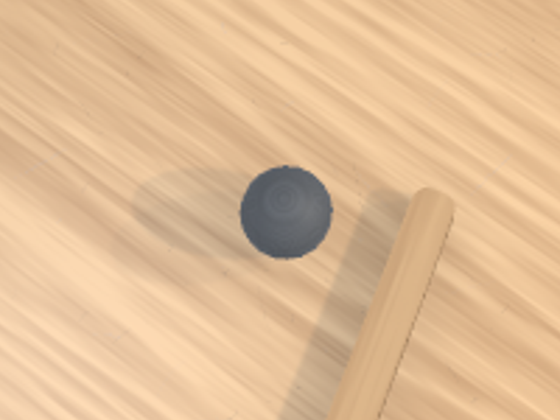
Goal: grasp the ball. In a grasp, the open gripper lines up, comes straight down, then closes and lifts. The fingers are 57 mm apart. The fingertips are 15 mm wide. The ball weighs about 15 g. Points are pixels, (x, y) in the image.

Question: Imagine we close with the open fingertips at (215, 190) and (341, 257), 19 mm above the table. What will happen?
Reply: It's held firmly, and lifts cleanly.
